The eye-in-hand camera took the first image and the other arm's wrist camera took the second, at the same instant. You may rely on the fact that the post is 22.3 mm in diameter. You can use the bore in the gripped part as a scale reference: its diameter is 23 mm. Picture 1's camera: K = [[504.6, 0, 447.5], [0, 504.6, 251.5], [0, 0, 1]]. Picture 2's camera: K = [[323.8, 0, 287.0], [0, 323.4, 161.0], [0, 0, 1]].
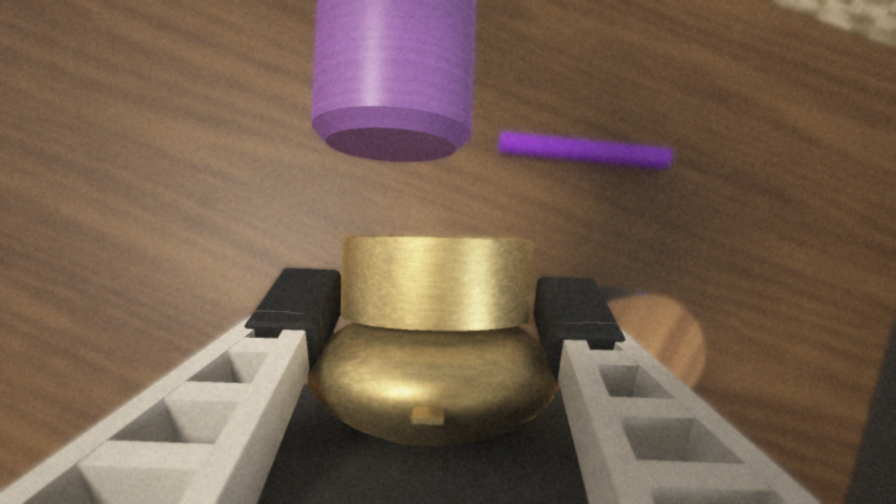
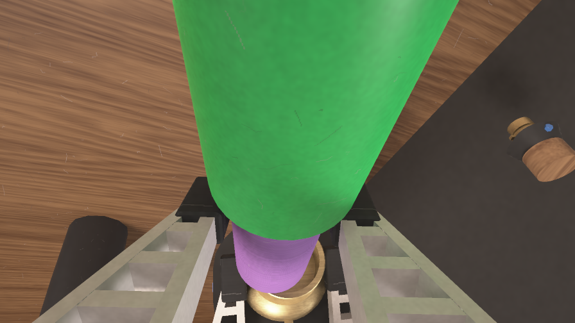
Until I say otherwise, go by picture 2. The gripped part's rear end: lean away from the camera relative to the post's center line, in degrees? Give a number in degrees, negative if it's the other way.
3
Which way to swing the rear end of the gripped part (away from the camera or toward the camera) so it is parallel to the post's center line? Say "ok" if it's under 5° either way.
ok
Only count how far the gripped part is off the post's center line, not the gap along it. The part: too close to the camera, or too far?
Too far
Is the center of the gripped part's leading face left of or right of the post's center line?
Right
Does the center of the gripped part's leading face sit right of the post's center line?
Yes
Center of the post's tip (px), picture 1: [392, 147]
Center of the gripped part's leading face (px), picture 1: [437, 238]
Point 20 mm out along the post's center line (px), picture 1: [386, 289]
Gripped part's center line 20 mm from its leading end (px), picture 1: [434, 374]
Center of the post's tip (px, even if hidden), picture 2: [271, 258]
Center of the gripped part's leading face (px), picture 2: [287, 258]
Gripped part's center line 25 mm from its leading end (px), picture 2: [282, 276]
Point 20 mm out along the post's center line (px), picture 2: [268, 277]
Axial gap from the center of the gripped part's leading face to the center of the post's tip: 12 mm
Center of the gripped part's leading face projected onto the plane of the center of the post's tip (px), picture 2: [291, 244]
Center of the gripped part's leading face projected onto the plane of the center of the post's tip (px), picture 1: [440, 155]
